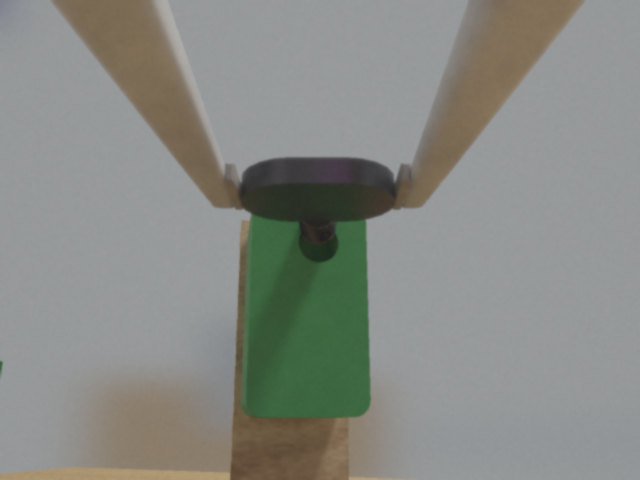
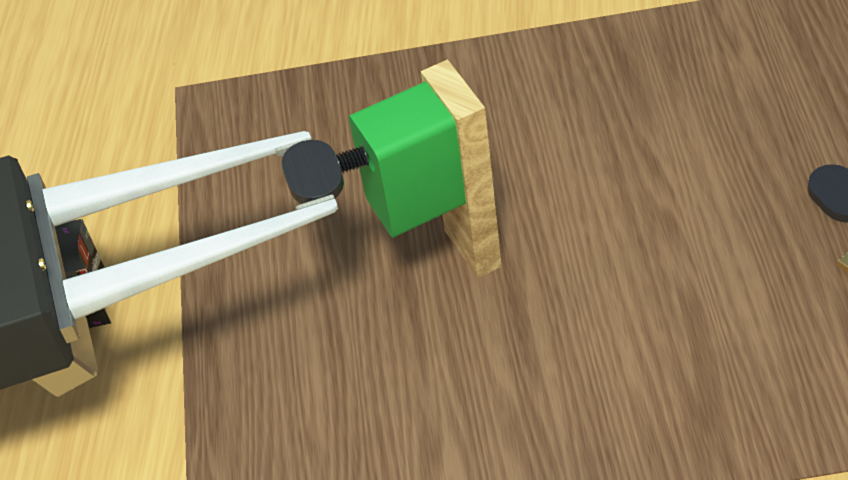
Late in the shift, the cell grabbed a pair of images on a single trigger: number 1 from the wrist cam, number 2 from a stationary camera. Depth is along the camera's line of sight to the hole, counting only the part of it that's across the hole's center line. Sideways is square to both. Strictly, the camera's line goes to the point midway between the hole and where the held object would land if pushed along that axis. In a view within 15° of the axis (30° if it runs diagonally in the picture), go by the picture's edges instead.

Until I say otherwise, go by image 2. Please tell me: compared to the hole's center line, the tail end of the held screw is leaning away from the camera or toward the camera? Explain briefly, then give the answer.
If it were straight, the held screw would be seen about 79° from end-on
It's seen about 84° from end-on
Its tail end leans 84 - 79 = 5° away from the camera, so its tip points toward the camera
Answer: Away
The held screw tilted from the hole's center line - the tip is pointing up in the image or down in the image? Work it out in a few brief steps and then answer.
Tip at [365, 155]
30 mm back along its center line: [301, 175]
If it were straight, that would be at [304, 183]
The difference has a component of 8.4 px up in the image
At about 2.29 px/mm, that's 8.4 / 2.29 = 3.7 mm
Its tail end leans asin(3.7 / 30) = 7° that way, so its tip points down in the image
Answer: Down
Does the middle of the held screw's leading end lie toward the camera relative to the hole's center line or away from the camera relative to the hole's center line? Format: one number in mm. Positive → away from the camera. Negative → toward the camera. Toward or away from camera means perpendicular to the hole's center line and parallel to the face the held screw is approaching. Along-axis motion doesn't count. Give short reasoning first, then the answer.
Image 2: tip at [365, 155], hole at [369, 161]
Image 1: tip at [317, 227], hole at [318, 242]
Let g be the gap along the axis, d the offset away from image 2's camera, and s the offset downward in image 2
s ≈ -2.9 mm
In image 2 it looks 0.3 mm out along the axis: 0.98 g + 0.2 d = 0.3
In image 1 it looks 3.5 mm out along the axis: 0.32 g - 0.92 d - 0.22 s = 3.5
Solving: g = 0.9 mm, d = -2.8 mm
Answer: -2.8
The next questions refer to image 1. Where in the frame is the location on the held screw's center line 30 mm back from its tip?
[317, 182]
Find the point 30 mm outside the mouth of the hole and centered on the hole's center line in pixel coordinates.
[340, 203]
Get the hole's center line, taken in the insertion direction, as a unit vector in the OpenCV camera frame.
[-0.15, 0.30, 0.94]
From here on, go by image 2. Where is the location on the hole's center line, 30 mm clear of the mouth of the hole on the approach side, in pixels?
[308, 188]
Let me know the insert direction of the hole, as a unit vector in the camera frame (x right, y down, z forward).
[0.88, -0.42, 0.21]
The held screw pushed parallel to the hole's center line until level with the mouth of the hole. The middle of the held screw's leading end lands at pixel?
[367, 154]
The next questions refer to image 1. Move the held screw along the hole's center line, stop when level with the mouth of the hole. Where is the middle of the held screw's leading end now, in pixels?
[317, 228]
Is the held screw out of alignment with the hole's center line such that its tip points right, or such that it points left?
Right
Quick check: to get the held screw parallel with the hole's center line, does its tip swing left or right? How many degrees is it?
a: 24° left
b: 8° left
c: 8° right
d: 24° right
b
